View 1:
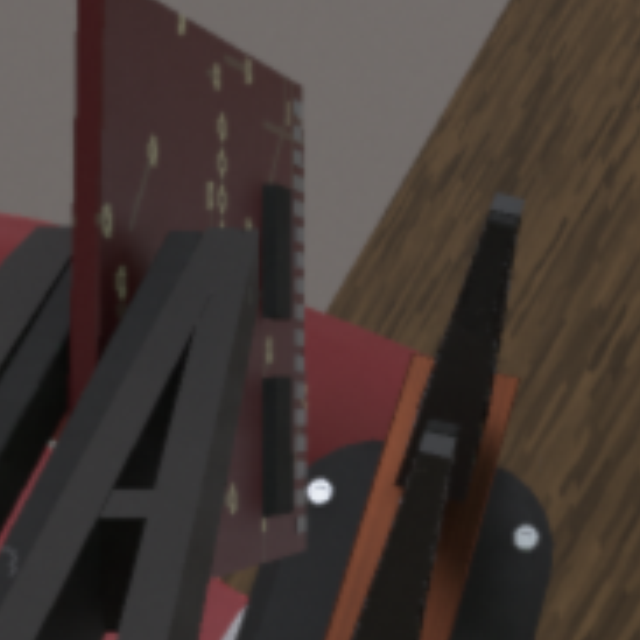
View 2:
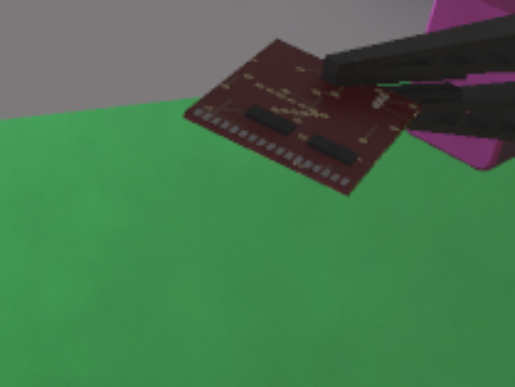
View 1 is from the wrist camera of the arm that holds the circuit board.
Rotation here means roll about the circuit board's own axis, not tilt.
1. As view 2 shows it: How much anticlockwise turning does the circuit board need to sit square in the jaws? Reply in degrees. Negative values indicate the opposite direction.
6.2
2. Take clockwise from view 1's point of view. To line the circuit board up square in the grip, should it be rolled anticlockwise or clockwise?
clockwise
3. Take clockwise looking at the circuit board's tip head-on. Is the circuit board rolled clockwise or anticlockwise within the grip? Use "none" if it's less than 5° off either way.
clockwise
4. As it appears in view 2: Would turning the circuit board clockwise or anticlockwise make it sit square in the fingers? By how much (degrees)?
anticlockwise, 6.2°
